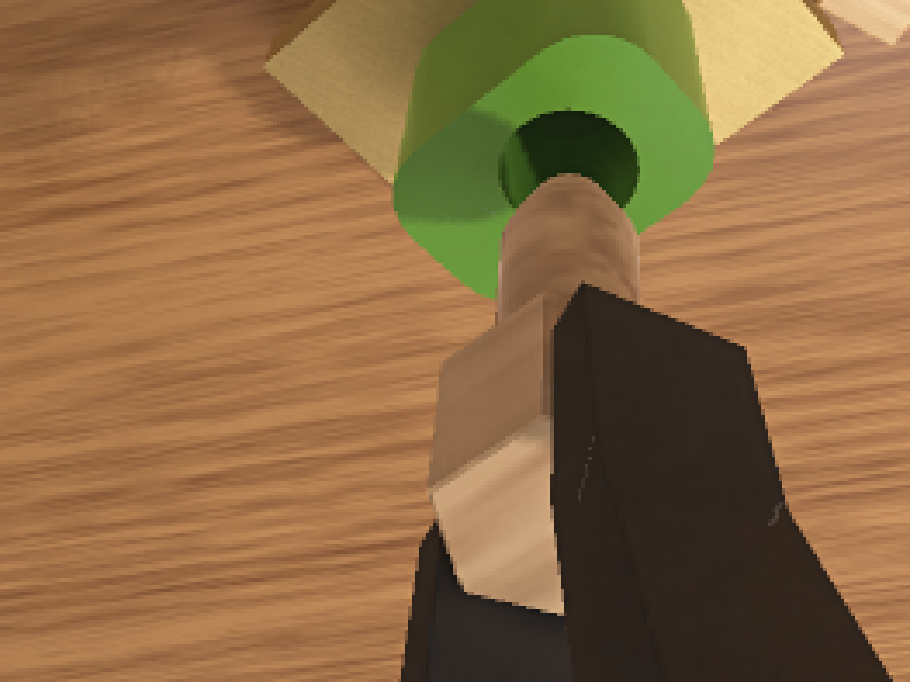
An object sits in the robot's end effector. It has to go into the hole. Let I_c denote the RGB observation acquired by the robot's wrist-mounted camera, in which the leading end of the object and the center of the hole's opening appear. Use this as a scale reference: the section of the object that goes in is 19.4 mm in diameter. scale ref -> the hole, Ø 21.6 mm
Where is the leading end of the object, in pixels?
(569, 203)
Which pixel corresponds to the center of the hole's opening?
(568, 172)
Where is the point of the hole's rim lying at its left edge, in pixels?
(498, 172)
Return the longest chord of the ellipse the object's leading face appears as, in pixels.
70 px
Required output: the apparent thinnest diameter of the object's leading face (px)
58 px
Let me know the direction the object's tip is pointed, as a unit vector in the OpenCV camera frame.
[0.00, -0.58, 0.82]
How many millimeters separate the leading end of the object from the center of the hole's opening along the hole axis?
8.9 mm
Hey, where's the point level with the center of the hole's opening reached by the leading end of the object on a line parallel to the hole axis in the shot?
(568, 172)
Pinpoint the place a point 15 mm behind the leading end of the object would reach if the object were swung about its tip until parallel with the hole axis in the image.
(569, 262)
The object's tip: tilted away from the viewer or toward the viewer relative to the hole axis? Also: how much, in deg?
Toward, 0.2 deg
